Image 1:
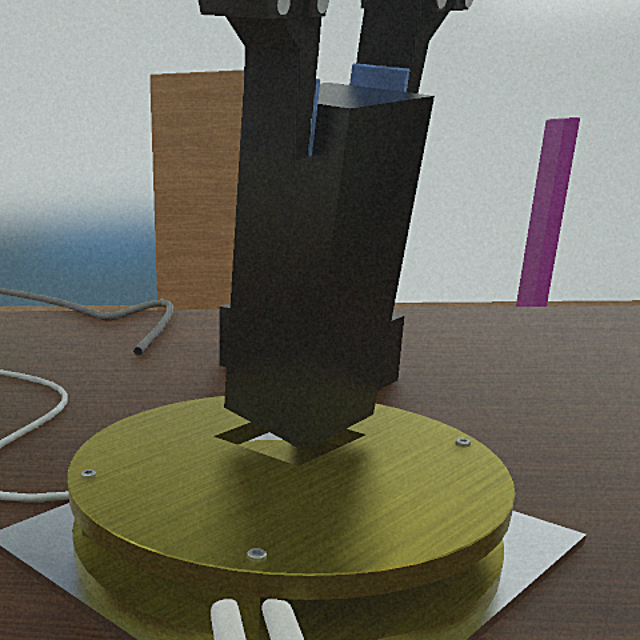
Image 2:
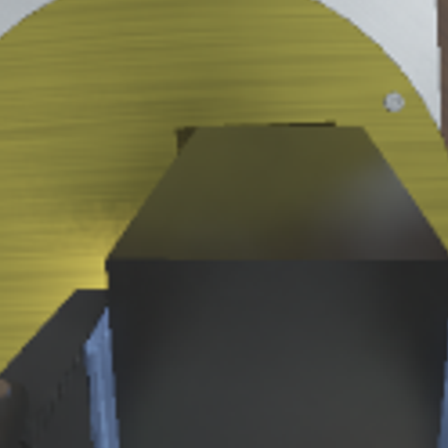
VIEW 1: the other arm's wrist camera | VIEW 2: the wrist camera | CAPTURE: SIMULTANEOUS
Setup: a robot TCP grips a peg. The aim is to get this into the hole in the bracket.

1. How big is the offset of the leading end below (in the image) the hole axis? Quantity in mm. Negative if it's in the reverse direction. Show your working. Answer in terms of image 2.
Leading end at (280, 206), hole at (259, 204)
Gap along the axis ≈ 8.9 mm
Pushed straight in, it lands at (277, 203)
Its miss has a component of 0.5 px up in the image
Scale that way ≈ 3.77 px/mm
Offset = 0.5 / 3.77 = 0.1 mm
Answer: -0.1
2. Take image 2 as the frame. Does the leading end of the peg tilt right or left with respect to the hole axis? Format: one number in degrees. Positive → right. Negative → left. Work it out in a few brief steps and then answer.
Leading end at (280, 206)
50 mm back along its center line: (280, 266)
If it were straight, that would be at (302, 225)
The difference has a component of 22.0 px left
At about 5.14 px/mm, that's 22.0 / 5.14 = 4.3 mm
Its rear end leans asin(4.3 / 50) = 5° that way, so its leading end points right
Answer: +5
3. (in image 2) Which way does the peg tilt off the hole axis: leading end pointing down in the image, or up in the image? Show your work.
Leading end at (280, 206)
50 mm back along its center line: (280, 266)
If it were straight, that would be at (302, 225)
The difference has a component of 41.1 px down in the image
At about 5.13 px/mm, that's 41.1 / 5.13 = 8.0 mm
Its rear end leans asin(8.0 / 50) = 9° that way, so its leading end points up in the image
Answer: up
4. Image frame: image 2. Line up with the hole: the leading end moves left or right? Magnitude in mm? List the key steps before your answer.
Leading end at (280, 206), hole at (259, 204)
Gap along the axis ≈ 8.9 mm
Pushed straight in, it lands at (277, 203)
Its miss has a component of 18.0 px right
Scale that way ≈ 3.78 px/mm
Offset = 18.0 / 3.78 = 4.8 mm
Answer: left, 4.8 mm
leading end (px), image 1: (298, 411)
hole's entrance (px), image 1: (289, 435)
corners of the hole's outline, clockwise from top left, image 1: (213, 436), (282, 410), (366, 434), (298, 466)
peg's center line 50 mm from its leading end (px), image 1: (313, 287)
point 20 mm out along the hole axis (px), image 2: (264, 210)
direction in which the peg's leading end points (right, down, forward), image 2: [0.02, -0.30, 0.95]
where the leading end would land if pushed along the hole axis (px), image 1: (297, 432)
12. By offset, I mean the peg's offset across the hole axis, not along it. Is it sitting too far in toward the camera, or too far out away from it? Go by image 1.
Too far out away from it
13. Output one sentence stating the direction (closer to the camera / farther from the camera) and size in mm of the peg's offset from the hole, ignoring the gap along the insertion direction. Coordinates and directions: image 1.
The peg is 3.7 mm farther from the camera.
